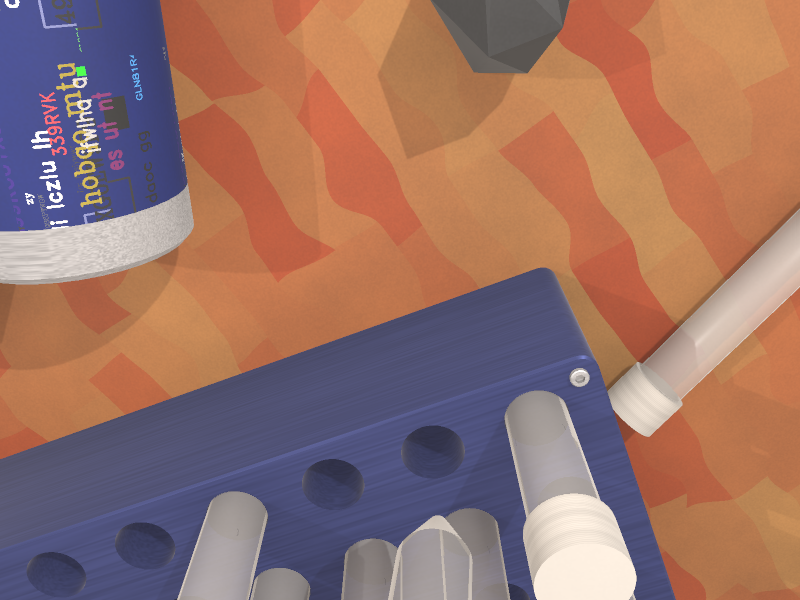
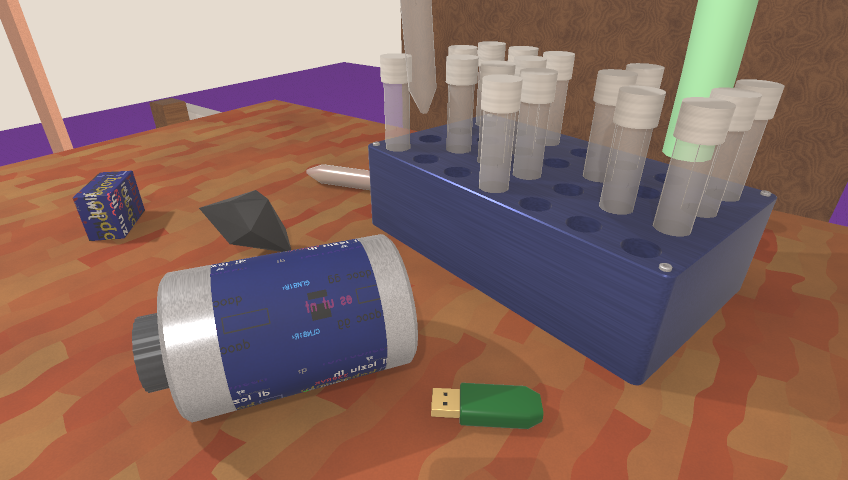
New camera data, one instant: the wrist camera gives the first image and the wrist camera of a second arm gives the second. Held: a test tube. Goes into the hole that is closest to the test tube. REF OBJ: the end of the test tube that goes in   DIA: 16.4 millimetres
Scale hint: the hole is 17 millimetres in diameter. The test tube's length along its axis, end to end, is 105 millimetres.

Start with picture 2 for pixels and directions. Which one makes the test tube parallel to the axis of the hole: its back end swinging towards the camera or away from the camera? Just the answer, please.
away
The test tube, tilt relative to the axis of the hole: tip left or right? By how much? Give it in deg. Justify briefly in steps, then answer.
Tip at (424, 112)
50 mm back along its center line: (417, 24)
If it were straight, that would be at (424, 21)
The difference has a component of 7.1 px left
At about 1.83 px/mm, that's 7.1 / 1.83 = 3.9 mm
Its back end leans asin(3.9 / 50) = 4° that way, so its tip points right
So: right, 4 deg
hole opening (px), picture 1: (432, 452)
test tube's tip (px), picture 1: (438, 523)
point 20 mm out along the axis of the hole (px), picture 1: (436, 500)
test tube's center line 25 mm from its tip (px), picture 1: (430, 593)
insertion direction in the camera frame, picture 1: [0.00, -0.41, 0.91]
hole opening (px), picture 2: (425, 158)
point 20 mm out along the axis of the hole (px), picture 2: (426, 127)
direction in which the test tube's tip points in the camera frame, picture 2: [0.07, 0.79, 0.61]
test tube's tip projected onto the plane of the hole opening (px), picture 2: (424, 159)
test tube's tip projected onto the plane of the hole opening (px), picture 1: (433, 448)
